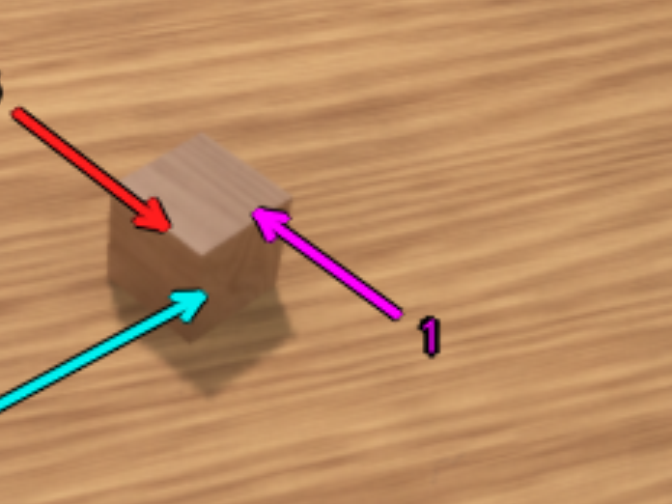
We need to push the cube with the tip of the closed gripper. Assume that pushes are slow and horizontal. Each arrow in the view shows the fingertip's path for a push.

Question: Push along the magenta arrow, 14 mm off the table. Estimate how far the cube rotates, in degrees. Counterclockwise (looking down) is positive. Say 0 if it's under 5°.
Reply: 51
